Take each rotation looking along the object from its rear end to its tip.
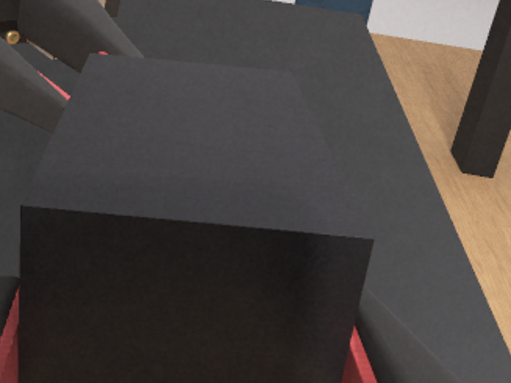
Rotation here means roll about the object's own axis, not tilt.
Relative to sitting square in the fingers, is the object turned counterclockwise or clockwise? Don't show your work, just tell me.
clockwise
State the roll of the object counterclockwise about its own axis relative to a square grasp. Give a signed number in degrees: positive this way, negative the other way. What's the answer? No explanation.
-4
